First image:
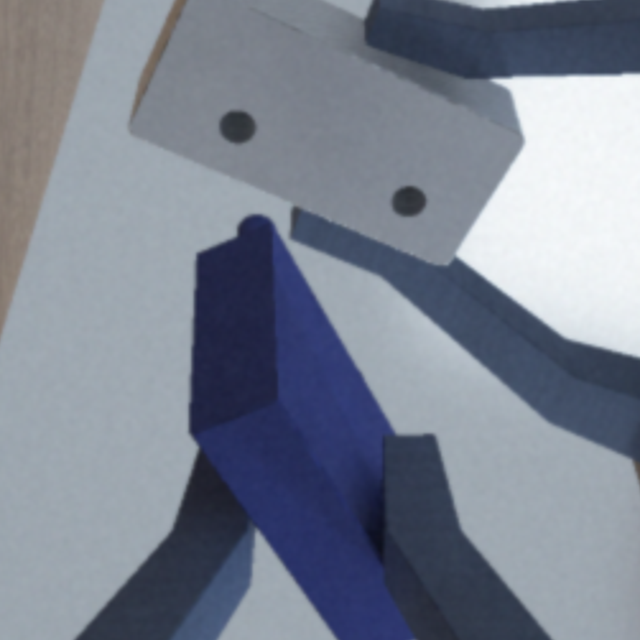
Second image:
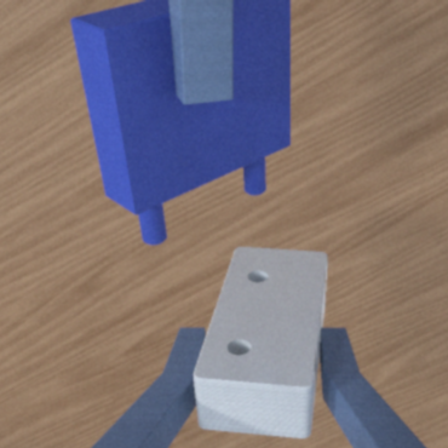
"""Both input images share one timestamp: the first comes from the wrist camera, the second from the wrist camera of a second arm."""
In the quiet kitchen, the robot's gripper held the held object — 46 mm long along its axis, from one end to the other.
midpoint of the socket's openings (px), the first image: (325, 165)
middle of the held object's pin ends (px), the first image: (303, 306)
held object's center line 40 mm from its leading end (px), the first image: (316, 505)
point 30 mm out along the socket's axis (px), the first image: (327, 271)
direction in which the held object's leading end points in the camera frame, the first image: [-0.08, -0.60, 0.80]
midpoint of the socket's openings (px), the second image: (249, 309)
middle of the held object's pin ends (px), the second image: (207, 214)
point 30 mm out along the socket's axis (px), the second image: (245, 202)
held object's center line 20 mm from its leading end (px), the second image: (200, 132)
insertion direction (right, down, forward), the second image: [0.00, 0.81, 0.58]
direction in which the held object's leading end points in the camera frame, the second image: [0.01, 0.78, 0.62]
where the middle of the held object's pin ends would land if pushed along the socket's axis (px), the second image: (214, 308)
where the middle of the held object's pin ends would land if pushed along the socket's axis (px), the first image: (304, 210)

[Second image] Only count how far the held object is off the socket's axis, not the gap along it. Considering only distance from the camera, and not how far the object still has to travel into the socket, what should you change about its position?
Move it closer to the camera

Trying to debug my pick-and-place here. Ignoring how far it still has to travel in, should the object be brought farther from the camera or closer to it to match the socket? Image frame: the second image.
Closer

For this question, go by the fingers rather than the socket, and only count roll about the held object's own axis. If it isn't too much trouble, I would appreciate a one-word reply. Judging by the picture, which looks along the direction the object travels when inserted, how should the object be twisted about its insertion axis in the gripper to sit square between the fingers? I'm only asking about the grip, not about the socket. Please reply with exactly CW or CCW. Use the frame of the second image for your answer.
CW

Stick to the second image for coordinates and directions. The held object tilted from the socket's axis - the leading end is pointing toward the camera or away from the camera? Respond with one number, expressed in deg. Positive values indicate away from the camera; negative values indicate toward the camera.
2.6

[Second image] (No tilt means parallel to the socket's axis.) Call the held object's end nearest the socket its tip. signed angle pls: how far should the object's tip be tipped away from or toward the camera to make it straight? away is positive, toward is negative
-2.6°

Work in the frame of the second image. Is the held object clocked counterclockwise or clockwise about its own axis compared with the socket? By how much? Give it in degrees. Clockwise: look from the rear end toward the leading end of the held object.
clockwise, 38.7°

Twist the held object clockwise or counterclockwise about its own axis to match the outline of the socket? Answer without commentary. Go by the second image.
counterclockwise
